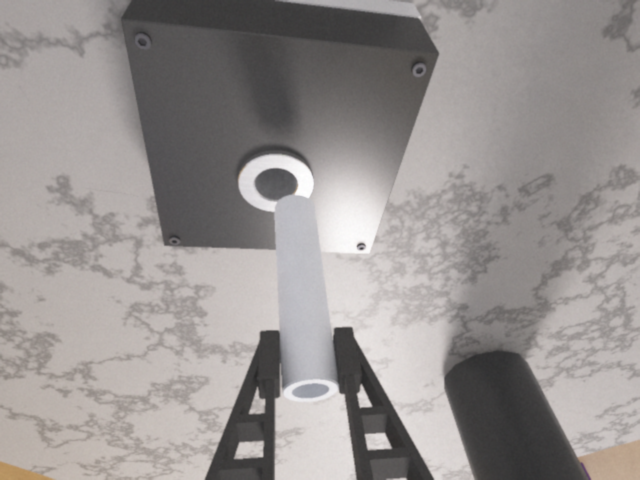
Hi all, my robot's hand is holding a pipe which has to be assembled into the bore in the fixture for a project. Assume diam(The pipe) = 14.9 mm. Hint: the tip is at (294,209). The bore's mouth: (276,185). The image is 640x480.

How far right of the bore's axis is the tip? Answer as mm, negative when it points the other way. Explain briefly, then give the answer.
Tip at (294,209), bore at (276,185)
Gap along the axis ≈ 18.2 mm
Pushed straight in, it lands at (293,177)
Its miss has a component of 17.3 px right
Scale that way ≈ 2.53 px/mm
Offset = 17.3 / 2.53 = 6.8 mm
So: 6.8

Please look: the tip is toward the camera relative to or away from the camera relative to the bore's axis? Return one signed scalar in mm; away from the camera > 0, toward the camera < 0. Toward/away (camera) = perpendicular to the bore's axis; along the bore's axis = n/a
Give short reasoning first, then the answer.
Tip at (294,209), bore at (276,185)
Gap along the axis ≈ 18.2 mm
Pushed straight in, it lands at (293,177)
Its miss has a component of 8.0 px toward the camera
Scale that way ≈ 1.92 px/mm
Offset = 8.0 / 1.92 = 4.2 mm
So: -4.2

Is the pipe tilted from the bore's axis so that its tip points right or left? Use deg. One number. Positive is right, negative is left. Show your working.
Tip at (294,209)
50 mm back along its center line: (305,331)
If it were straight, that would be at (300,332)
The difference has a component of 5.0 px right
At about 3.49 px/mm, that's 5.0 / 3.49 = 1.4 mm
Its tail end leans asin(1.4 / 50) = 2° that way, so its tip points left
So: -2
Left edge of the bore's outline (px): (254,185)
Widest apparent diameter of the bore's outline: 43 px
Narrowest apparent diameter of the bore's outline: 32 px
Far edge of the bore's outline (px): (276,200)
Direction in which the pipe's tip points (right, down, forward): [-0.10, -0.74, 0.67]
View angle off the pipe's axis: 45°
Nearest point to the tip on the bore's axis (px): (276,217)
